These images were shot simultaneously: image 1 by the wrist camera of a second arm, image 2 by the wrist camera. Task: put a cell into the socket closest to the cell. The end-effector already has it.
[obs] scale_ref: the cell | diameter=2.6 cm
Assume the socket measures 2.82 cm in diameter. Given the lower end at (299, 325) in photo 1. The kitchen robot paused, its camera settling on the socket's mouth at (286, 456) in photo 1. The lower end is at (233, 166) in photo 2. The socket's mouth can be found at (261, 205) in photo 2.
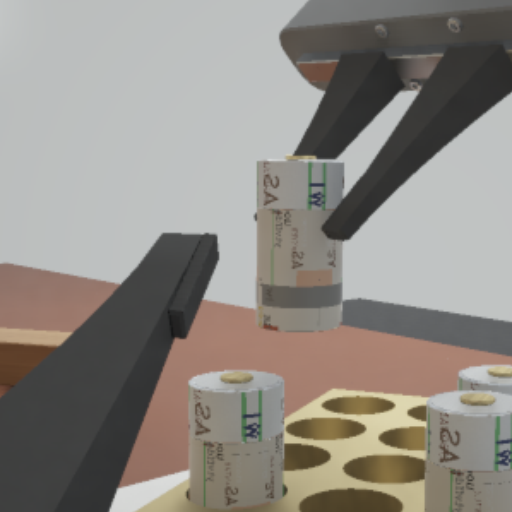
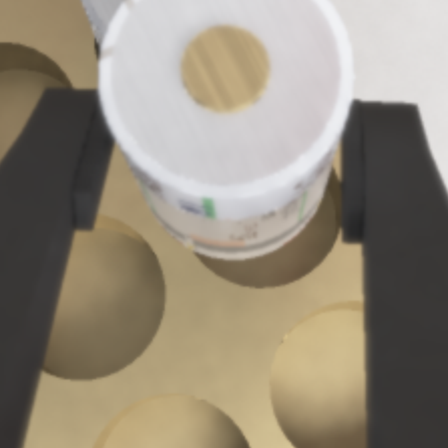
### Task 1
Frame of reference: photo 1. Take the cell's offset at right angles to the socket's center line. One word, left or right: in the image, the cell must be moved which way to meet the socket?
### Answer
left

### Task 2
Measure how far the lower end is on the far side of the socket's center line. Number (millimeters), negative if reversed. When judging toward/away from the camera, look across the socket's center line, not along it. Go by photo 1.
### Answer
-2.6

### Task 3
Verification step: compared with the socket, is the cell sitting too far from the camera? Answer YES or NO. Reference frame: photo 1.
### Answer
NO

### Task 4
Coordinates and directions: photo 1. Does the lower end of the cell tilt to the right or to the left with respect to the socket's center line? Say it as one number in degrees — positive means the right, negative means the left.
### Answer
-0.3
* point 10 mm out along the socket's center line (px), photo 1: (286, 425)
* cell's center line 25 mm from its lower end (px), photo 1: (299, 243)
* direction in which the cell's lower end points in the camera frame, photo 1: [-0.02, 0.99, 0.13]
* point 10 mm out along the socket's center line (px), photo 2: (262, 195)
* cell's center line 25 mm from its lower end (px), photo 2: (230, 125)
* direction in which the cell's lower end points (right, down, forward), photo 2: [0.03, 0.21, 0.98]
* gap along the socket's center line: 42.1 mm
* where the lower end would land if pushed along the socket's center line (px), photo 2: (235, 213)
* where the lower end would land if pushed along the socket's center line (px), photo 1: (298, 458)

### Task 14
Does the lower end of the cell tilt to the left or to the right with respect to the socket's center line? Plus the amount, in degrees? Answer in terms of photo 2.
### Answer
0.6 deg right

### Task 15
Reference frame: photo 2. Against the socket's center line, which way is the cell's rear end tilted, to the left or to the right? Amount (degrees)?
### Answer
0.6 deg left
